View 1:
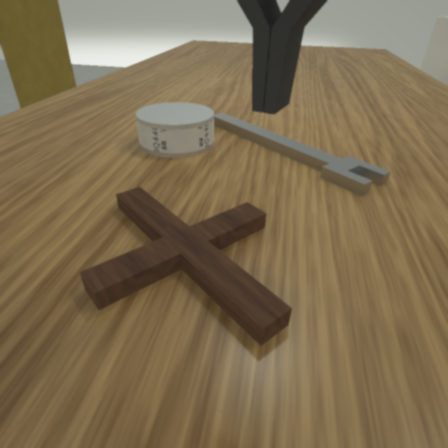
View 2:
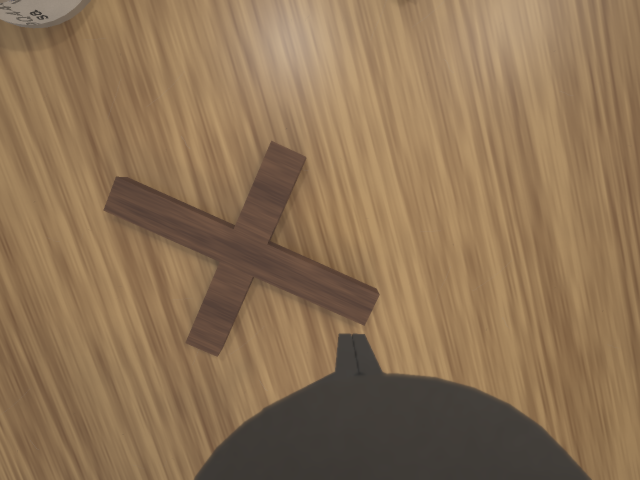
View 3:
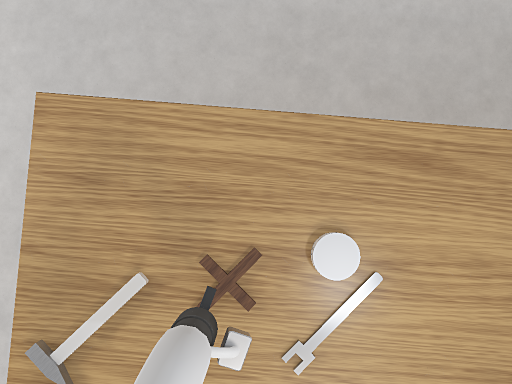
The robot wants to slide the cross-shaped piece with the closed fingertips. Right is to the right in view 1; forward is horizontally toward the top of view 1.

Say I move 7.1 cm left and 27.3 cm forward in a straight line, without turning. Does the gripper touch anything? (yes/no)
no
